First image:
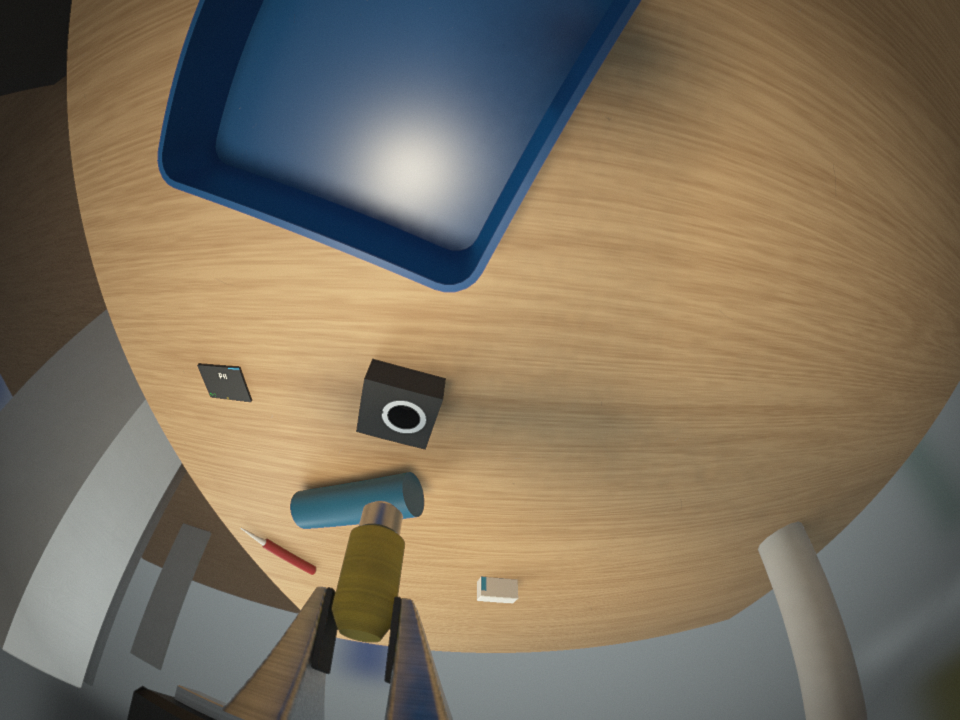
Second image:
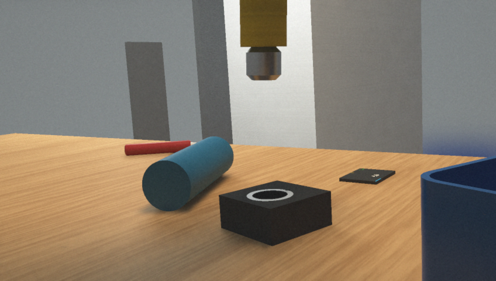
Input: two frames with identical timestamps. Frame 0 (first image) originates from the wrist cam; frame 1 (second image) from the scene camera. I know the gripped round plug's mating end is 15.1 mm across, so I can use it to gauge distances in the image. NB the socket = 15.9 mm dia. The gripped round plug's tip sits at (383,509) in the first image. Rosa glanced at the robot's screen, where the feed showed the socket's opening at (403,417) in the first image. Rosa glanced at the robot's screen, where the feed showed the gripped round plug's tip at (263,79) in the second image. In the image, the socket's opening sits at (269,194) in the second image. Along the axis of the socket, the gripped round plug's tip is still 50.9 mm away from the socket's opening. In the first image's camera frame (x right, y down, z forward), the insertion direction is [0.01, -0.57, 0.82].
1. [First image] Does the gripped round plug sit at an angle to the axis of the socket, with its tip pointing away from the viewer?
Yes
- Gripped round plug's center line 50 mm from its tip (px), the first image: (360,634)
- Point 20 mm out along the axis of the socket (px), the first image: (396,449)
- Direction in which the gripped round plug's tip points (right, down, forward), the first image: [0.00, -0.52, 0.86]
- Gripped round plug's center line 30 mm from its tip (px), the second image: (263,7)
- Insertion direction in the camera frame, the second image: [0.06, 0.99, 0.14]
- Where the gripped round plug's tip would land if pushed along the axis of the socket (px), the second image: (270,194)
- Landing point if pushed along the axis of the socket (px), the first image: (403,417)
